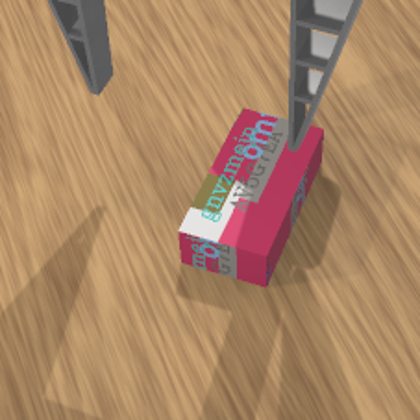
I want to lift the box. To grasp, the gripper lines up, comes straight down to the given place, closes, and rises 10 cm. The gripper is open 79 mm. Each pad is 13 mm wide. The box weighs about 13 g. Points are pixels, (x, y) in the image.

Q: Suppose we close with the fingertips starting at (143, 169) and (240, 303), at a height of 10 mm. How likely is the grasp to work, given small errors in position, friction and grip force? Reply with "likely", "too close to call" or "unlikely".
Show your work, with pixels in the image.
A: Way in: clear.
The fingers overlap it by 10 mm from their tips.
They meet a corner or a slope.
That's too steep for friction to hold.
Answer: unlikely
